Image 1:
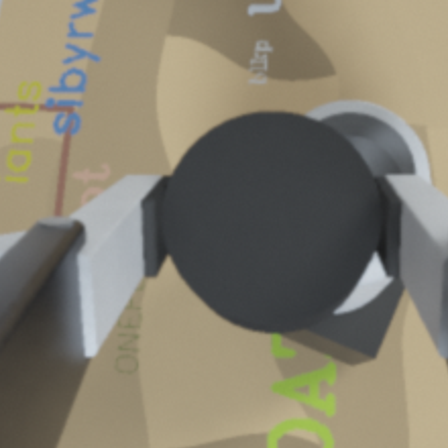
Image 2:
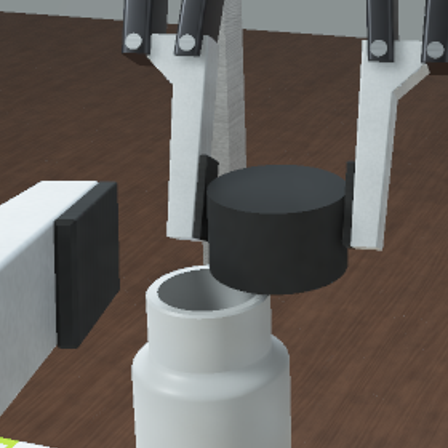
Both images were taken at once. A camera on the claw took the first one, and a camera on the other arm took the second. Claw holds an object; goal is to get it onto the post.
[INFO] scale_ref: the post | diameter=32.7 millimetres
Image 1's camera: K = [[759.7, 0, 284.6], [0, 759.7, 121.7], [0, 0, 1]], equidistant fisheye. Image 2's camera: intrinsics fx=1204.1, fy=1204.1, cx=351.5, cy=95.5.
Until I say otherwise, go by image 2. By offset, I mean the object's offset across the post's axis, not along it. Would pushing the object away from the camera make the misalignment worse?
Yes

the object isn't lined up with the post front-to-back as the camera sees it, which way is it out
back, away from the camera

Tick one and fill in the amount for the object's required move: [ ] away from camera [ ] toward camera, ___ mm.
Toward camera, 10.0 mm

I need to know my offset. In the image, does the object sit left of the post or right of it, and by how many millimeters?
Right of it, 19.1 mm

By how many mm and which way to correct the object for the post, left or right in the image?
19.1 mm left
